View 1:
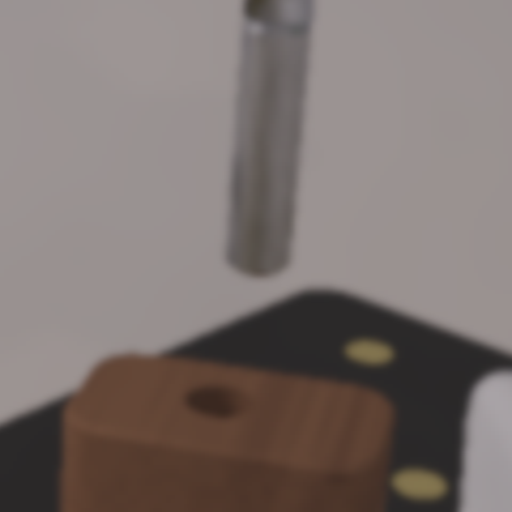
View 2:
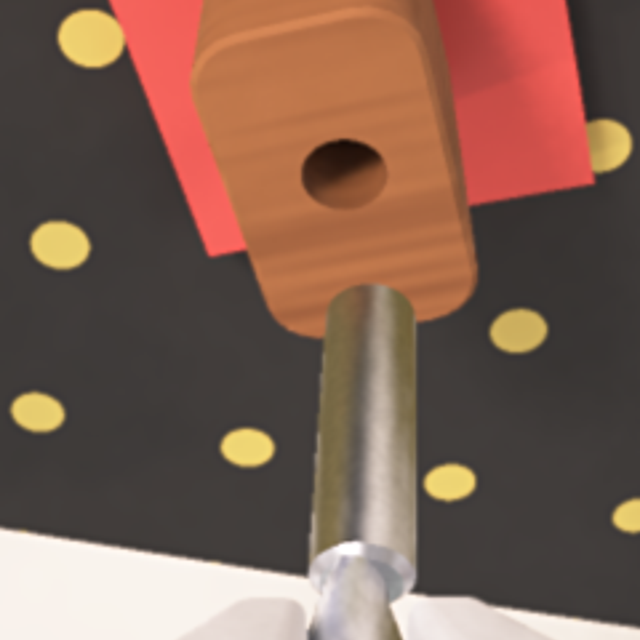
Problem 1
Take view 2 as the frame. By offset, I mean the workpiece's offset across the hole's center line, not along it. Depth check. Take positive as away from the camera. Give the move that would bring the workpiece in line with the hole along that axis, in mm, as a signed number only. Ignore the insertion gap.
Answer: -3
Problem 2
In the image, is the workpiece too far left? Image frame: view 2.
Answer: No
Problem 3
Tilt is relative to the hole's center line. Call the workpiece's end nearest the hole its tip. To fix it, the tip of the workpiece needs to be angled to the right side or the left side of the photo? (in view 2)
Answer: It needs to be angled to the left side.
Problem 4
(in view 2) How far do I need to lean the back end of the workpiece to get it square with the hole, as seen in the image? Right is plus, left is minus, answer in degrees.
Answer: 2°
